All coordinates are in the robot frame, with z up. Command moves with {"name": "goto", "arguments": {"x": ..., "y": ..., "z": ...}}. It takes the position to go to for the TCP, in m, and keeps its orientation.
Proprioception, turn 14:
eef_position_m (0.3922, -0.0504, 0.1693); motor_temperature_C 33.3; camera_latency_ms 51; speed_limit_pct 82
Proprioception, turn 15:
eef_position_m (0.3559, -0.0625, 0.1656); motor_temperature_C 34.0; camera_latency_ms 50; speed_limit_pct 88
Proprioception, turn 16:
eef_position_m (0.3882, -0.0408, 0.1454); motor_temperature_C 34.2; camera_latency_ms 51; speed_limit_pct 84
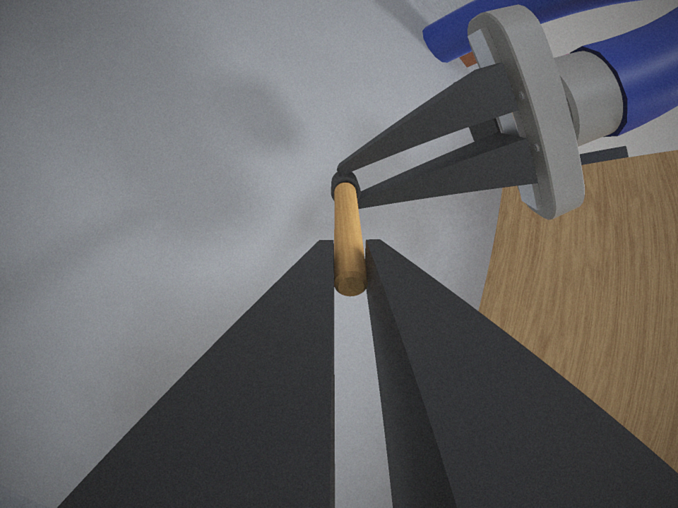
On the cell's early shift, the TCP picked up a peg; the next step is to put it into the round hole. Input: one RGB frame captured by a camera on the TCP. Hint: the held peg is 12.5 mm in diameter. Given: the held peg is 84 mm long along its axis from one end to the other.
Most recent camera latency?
51 ms
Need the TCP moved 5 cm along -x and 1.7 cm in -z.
{"name": "goto", "arguments": {"x": 0.3382, "y": -0.0408, "z": 0.1284}}
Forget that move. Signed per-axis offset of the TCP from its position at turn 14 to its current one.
(-0.0040, 0.0096, -0.0239)
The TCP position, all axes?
(0.3882, -0.0408, 0.1454)
